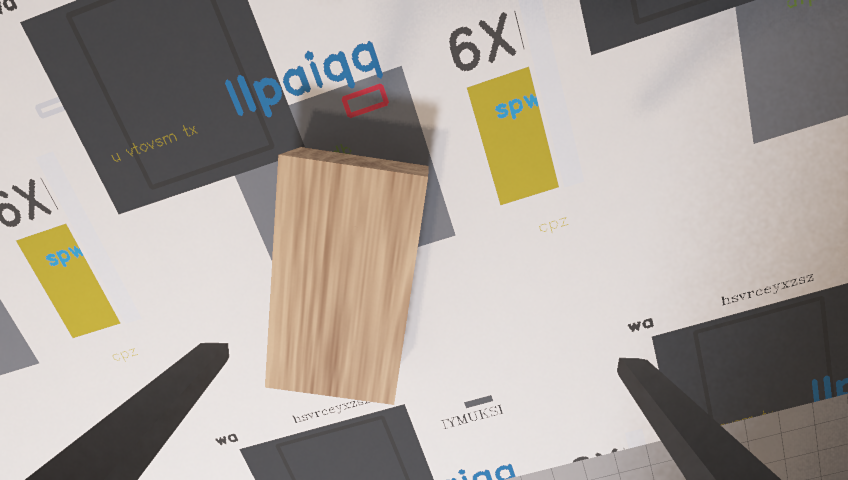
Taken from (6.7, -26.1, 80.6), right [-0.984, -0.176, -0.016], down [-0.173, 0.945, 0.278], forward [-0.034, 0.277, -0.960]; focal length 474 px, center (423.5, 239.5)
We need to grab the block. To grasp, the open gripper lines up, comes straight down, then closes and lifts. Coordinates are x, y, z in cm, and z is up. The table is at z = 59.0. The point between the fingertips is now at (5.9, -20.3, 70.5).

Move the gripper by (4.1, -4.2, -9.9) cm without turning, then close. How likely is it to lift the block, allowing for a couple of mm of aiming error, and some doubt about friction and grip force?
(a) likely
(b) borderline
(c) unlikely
c

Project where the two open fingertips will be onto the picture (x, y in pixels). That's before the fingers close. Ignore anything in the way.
(235, 123) and (460, 130)

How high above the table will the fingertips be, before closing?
1.6 cm

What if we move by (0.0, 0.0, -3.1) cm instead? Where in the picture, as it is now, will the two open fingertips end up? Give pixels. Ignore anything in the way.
(270, 299) and (579, 310)

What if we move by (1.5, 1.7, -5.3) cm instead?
(244, 308) and (505, 318)
